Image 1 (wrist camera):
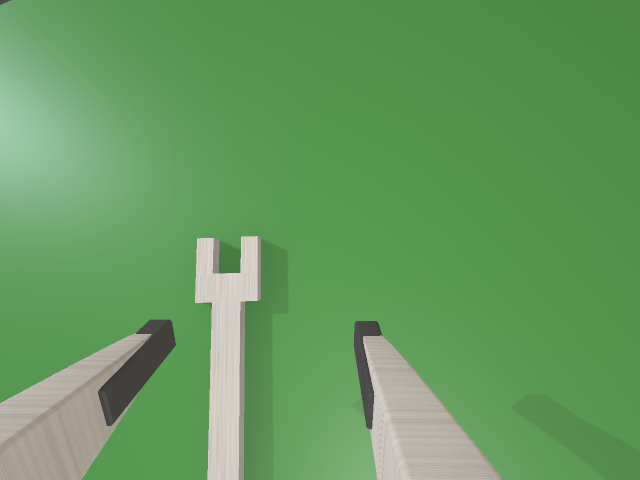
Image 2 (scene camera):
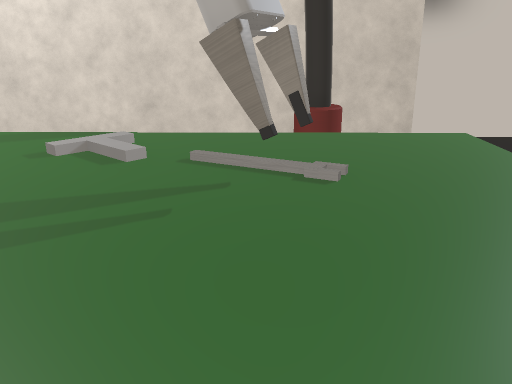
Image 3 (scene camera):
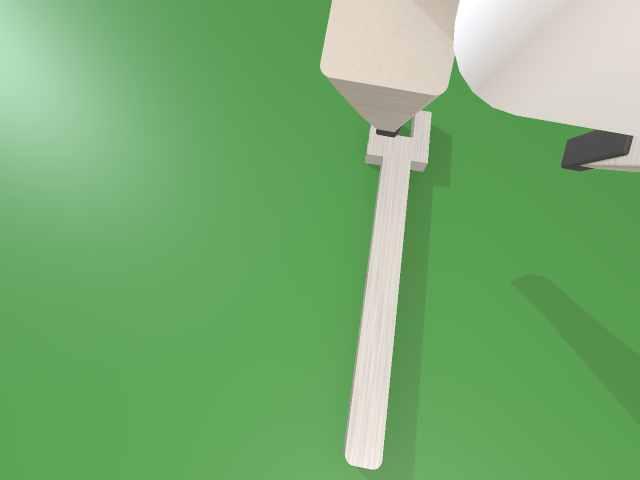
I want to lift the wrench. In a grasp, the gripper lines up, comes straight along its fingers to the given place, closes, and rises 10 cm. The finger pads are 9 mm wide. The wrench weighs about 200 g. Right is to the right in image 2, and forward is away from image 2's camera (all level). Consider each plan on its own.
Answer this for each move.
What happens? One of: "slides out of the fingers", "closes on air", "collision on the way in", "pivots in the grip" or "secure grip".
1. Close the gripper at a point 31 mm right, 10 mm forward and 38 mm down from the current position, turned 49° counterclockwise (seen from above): slides out of the fingers
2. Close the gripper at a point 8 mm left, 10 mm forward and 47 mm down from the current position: collision on the way in
